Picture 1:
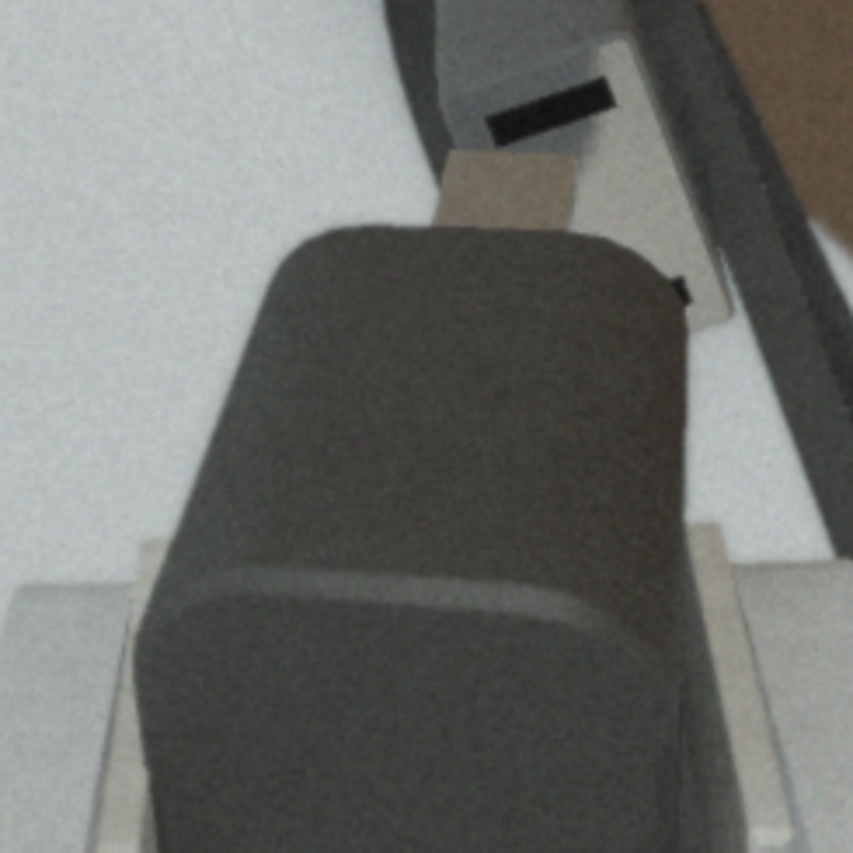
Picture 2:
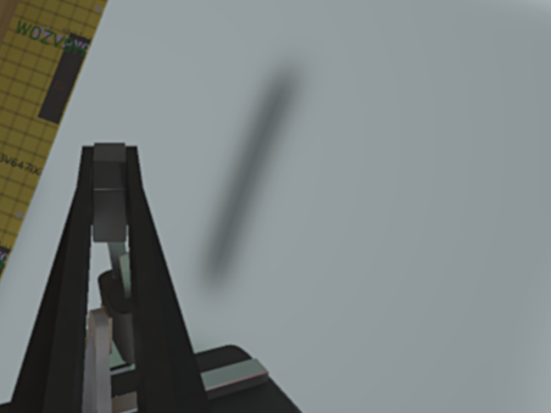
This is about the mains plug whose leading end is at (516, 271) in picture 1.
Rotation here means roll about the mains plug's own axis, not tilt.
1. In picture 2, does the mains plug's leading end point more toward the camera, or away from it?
toward

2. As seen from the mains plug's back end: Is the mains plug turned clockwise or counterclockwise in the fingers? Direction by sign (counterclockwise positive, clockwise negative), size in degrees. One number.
0.2
